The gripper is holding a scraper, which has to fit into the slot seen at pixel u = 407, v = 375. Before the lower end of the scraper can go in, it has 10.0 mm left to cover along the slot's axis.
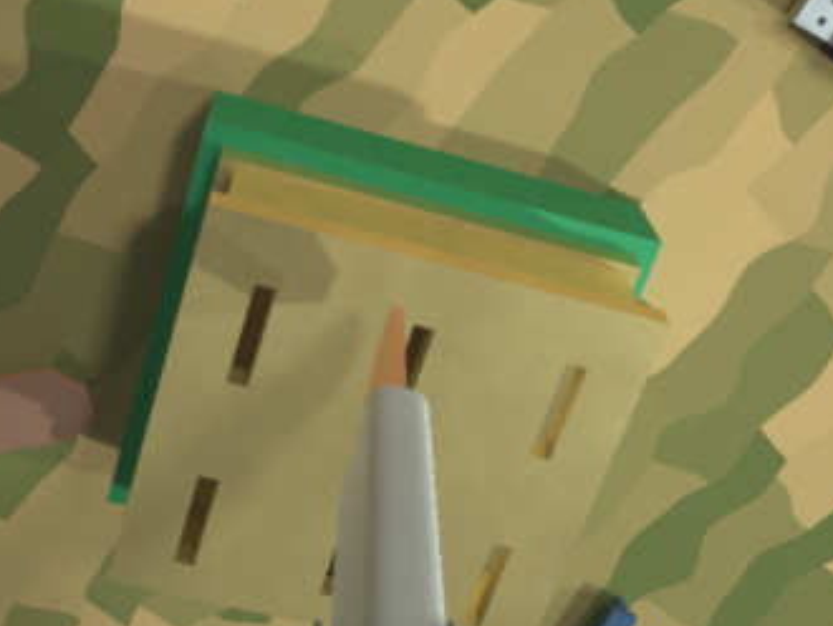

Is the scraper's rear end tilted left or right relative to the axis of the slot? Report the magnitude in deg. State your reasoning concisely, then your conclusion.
Tip at [383, 339]
50 mm back along its center line: [383, 469]
If it were straight, that would be at [393, 499]
The difference has a component of 8.0 px left
At about 6.56 px/mm, that's 8.0 / 6.56 = 1.2 mm
Its rear end leans asin(1.2 / 50) = 1° that way, so its tip points right
So: 1° left
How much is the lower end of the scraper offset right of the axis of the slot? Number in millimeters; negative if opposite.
-4.2
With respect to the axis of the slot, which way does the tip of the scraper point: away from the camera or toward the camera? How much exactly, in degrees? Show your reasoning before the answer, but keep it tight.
If it were straight, the scraper would be seen about 29° from end-on
It's seen about 23° from end-on
Its rear end leans 29 - 23 = 6° toward the camera, so its tip points away from the camera
So: 6° away
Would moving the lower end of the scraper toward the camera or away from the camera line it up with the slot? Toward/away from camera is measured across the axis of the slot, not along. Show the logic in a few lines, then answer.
Tip at [383, 339], slot at [407, 375]
Gap along the axis ≈ 10.0 mm
Pushed straight in, it lands at [381, 314]
Its miss has a component of 63.0 px toward the camera
Scale that way ≈ 4.36 px/mm
Offset = 63.0 / 4.36 = 14.4 mm
So: Away
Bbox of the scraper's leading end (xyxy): [375, 320, 390, 357]
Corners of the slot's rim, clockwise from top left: [413, 324], [435, 329], [401, 424], [380, 419]
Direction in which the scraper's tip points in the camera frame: [0.00, -0.28, 0.96]
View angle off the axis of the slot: 31°
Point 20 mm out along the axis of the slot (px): [412, 430]
